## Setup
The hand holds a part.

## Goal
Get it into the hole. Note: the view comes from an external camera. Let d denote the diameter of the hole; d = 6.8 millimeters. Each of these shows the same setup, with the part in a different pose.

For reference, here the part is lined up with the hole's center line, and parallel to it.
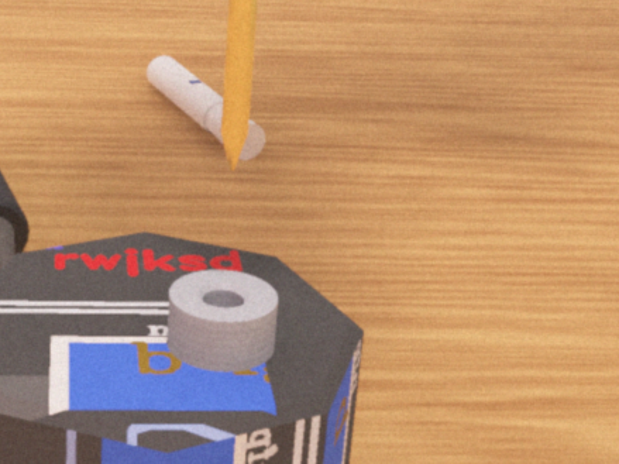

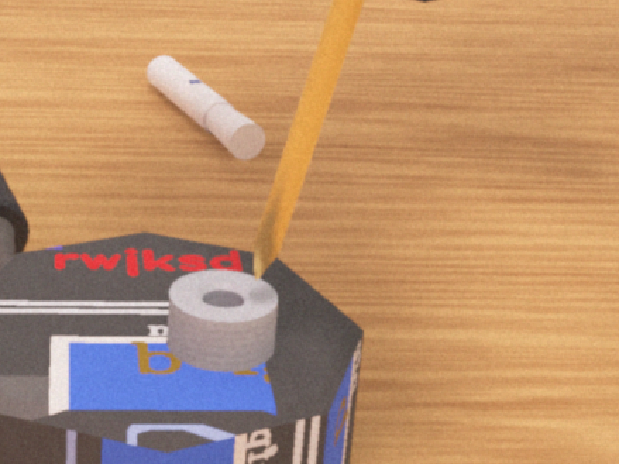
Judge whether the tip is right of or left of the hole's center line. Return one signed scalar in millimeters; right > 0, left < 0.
5

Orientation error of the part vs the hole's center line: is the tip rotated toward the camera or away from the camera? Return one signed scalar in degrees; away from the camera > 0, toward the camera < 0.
11

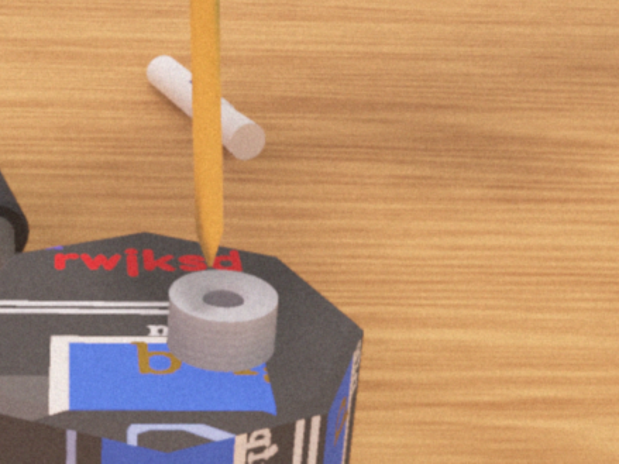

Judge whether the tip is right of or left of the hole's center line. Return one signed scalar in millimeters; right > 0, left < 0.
-2

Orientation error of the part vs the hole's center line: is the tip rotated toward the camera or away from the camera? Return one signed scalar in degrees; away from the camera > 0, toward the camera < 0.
5

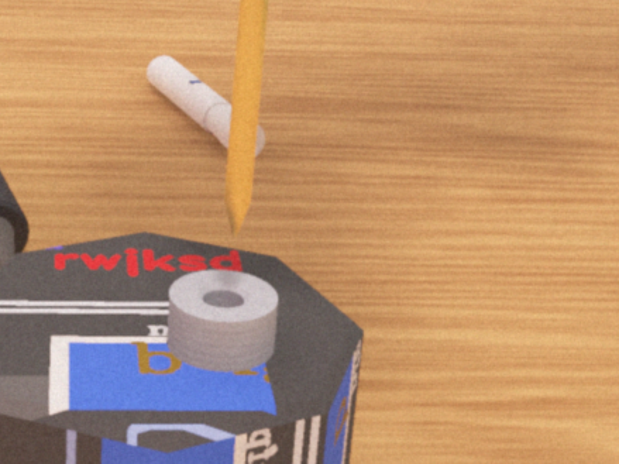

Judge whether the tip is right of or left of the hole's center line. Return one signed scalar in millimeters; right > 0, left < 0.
1

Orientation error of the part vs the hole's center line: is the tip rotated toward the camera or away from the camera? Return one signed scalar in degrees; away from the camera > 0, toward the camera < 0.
0

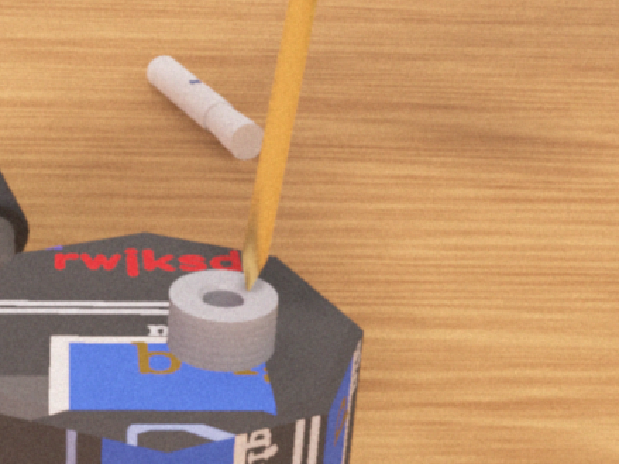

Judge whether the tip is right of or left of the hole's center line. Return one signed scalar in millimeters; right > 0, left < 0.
4

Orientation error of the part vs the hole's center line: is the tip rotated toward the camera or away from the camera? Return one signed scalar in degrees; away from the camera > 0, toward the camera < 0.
2

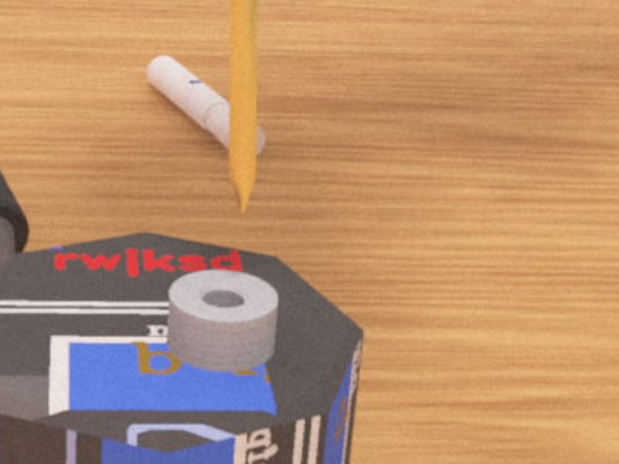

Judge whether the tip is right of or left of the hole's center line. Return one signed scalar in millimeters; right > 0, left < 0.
2

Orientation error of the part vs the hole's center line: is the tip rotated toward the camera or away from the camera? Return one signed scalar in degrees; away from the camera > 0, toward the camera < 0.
-3

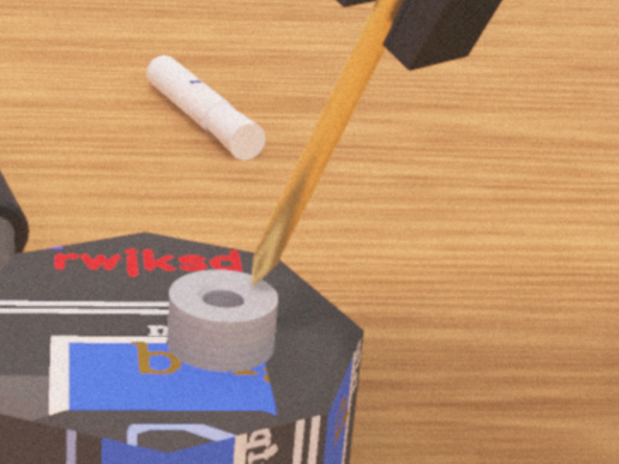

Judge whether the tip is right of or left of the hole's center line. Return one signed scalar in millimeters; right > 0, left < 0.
5

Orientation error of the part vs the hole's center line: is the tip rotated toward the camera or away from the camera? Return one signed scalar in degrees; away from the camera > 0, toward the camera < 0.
17

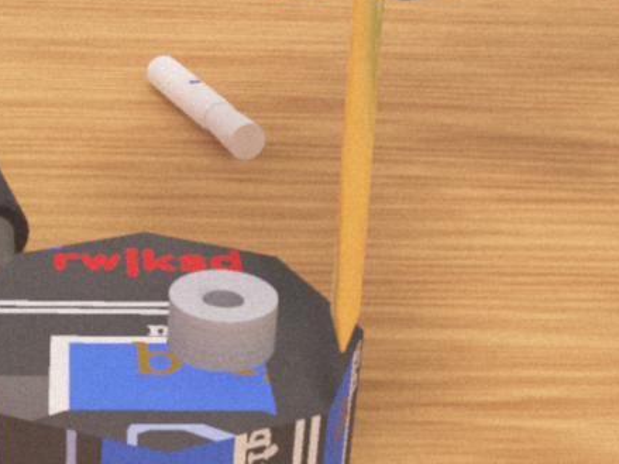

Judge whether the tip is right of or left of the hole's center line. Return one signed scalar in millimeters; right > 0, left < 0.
19

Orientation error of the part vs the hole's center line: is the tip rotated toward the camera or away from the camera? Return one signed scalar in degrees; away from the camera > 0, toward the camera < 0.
-4
